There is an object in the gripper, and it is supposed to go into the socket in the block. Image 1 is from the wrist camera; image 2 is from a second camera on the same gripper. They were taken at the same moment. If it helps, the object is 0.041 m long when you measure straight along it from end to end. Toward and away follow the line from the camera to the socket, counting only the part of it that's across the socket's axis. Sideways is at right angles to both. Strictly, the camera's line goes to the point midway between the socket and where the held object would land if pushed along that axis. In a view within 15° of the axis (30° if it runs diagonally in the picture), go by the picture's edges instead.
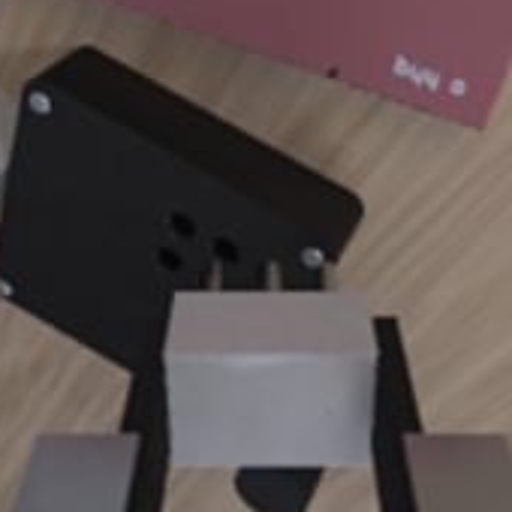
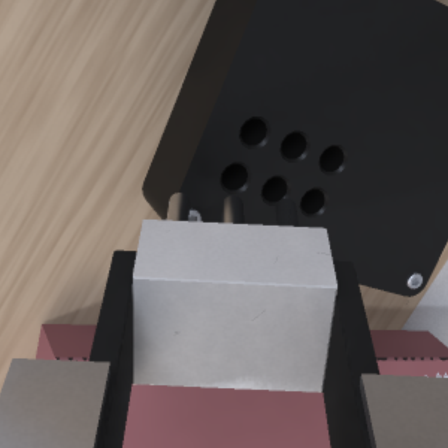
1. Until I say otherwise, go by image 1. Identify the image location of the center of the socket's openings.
(216, 268)

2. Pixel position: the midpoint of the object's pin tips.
(271, 295)

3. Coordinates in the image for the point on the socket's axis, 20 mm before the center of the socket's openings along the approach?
(179, 317)

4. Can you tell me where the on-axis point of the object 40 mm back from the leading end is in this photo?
(271, 409)

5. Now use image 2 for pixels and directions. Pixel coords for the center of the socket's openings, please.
(285, 169)

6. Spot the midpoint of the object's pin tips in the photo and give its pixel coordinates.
(231, 227)

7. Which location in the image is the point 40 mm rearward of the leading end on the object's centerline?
(231, 334)

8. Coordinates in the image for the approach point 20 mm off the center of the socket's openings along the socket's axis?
(323, 197)

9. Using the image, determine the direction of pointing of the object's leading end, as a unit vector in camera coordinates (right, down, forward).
[0.00, -0.49, 0.87]

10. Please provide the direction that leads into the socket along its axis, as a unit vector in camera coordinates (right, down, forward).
[-0.38, -0.37, 0.85]

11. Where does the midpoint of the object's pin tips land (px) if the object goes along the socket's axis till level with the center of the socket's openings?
(209, 205)

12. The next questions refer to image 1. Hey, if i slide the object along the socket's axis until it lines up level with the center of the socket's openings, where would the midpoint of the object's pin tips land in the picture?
(293, 260)

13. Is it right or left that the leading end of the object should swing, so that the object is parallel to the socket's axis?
Right

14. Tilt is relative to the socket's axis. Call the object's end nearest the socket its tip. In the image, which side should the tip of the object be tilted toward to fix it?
Right

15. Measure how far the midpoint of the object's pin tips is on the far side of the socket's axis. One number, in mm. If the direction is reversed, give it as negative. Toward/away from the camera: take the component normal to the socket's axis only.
-16

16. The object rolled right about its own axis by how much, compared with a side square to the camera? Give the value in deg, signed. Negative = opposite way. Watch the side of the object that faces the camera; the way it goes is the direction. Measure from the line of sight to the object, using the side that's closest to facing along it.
0

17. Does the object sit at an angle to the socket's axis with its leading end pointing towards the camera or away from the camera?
Away

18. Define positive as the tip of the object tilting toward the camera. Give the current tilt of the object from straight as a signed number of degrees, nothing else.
-17

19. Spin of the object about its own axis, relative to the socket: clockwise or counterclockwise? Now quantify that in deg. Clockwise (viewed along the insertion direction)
Counterclockwise, 22°

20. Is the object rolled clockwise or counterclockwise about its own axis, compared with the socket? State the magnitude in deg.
Counterclockwise, 22°

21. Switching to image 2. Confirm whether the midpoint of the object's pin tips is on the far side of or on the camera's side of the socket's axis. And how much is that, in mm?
Camera's side, 10 mm

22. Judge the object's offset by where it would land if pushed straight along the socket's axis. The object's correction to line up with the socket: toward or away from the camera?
Away
